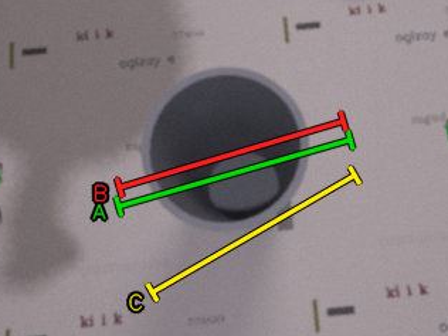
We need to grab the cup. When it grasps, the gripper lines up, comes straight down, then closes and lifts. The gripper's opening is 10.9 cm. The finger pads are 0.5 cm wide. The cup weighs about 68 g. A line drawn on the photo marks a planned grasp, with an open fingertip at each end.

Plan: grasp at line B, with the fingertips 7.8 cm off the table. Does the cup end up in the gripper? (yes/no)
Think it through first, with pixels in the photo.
Open fingertips: (119, 187) and (343, 121)
Way in: clear.
The fingers overlap it by 3.6 cm from their tips.
Width at the pads: 6.7 cm
Once gripped, the pads press on it about 5° from head-on.
Weight: about 68 g
Center of mass: (236, 171), 0.5 cm horizontally from the middle of where it's gripped
The pads can hold that.
Answer: yes
